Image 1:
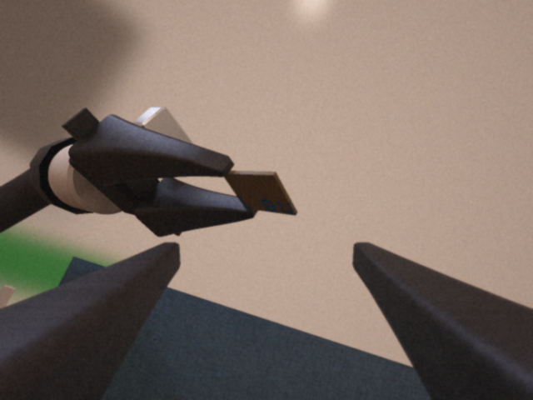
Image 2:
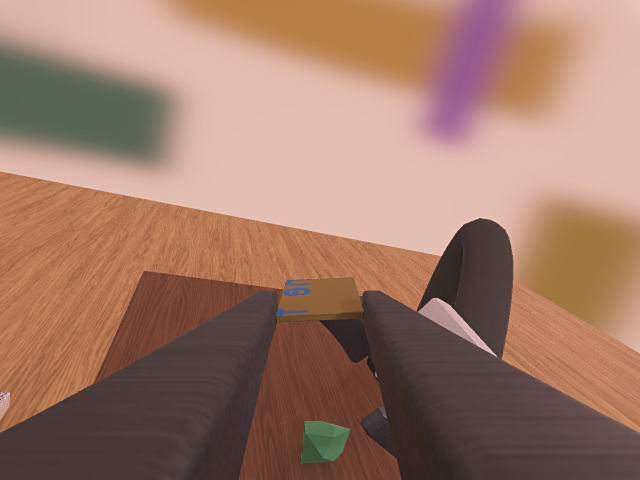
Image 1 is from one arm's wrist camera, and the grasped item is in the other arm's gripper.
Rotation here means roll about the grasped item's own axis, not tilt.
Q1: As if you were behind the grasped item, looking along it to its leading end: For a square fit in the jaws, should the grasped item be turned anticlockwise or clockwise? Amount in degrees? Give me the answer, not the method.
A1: 3° clockwise

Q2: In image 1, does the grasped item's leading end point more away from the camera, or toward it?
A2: toward

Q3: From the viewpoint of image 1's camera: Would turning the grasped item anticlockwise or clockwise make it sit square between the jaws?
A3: anticlockwise

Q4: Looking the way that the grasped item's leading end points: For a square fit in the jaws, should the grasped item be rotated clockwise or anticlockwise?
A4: clockwise

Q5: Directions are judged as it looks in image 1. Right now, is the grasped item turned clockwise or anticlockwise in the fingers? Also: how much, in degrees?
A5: 3° clockwise
